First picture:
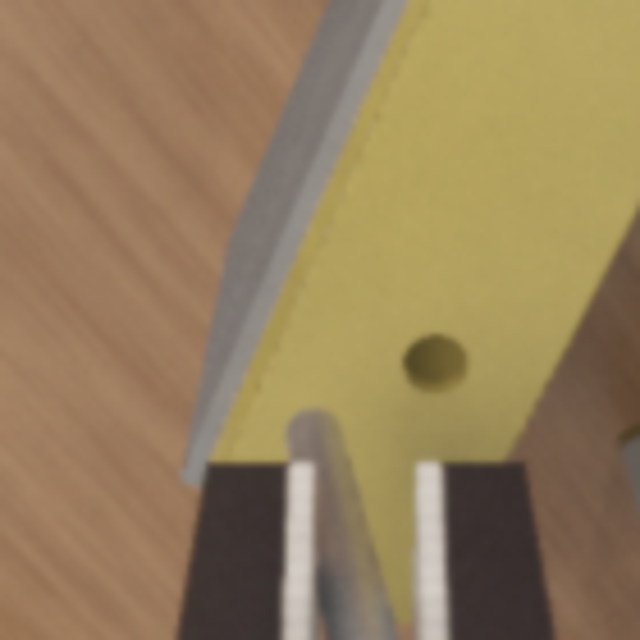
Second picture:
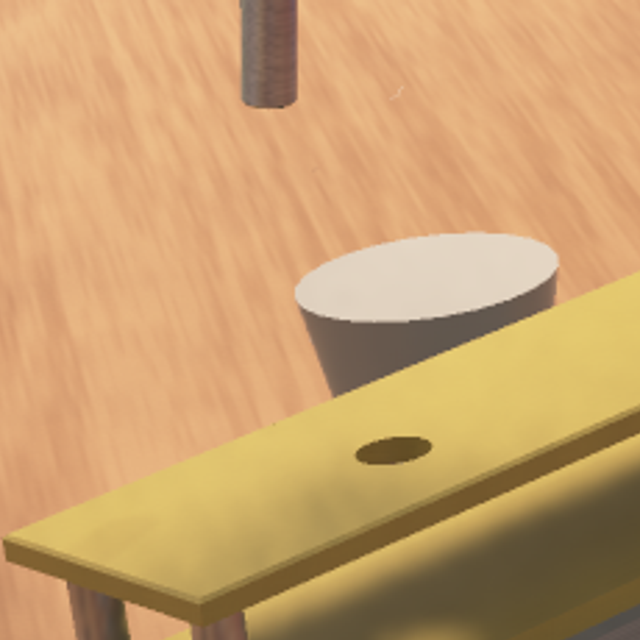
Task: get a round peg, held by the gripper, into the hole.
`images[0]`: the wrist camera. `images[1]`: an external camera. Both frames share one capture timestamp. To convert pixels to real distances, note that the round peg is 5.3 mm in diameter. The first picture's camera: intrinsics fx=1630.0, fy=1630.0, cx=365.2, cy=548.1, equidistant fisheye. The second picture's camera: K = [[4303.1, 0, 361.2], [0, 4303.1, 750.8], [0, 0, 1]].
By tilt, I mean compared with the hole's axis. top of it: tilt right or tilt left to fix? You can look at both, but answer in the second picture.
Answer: left
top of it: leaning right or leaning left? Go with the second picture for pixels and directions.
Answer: right
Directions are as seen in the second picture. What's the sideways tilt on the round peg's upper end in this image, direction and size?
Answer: Right, 8°
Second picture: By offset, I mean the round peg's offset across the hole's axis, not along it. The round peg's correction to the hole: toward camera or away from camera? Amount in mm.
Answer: Toward camera, 13.3 mm.
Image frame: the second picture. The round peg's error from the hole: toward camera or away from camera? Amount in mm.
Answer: Away from camera, 13.3 mm.
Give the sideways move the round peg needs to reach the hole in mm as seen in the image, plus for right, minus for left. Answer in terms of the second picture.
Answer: +6.9 mm
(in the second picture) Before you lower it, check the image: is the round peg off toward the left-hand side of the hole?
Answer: Yes
